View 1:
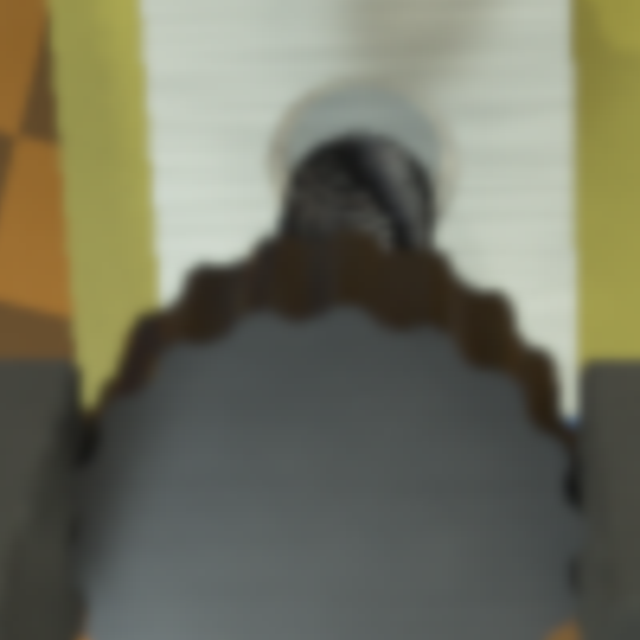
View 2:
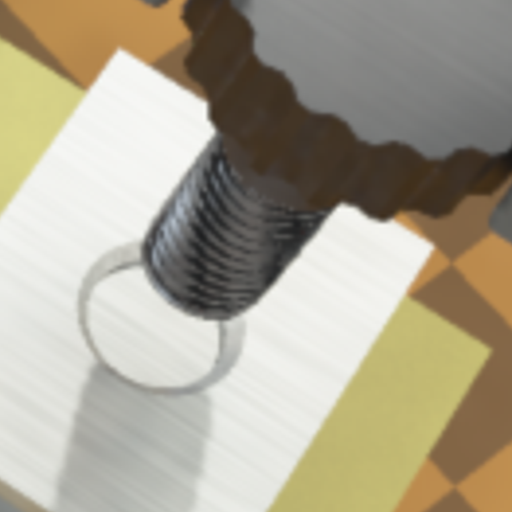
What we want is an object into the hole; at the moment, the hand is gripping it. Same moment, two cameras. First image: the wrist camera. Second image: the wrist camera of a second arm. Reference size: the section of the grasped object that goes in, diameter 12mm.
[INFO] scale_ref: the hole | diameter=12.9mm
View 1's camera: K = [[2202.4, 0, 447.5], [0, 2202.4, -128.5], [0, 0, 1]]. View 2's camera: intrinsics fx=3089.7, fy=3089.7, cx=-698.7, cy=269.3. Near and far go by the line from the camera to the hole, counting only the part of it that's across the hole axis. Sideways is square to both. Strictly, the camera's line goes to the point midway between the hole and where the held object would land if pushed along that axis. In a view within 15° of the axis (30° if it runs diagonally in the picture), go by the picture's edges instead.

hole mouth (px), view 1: [363, 167]
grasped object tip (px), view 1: [359, 201]
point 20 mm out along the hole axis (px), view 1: [353, 271]
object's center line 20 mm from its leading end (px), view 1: [347, 316]
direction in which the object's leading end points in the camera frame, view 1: [0.00, -0.24, 0.97]
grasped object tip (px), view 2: [204, 262]
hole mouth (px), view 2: [161, 317]
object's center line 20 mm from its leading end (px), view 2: [282, 160]
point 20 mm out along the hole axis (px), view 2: [234, 222]
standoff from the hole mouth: 10.0 mm
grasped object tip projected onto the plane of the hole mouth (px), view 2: [168, 308]
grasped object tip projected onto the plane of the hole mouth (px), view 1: [364, 153]

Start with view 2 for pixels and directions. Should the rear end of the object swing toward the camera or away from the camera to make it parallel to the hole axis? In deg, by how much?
0°
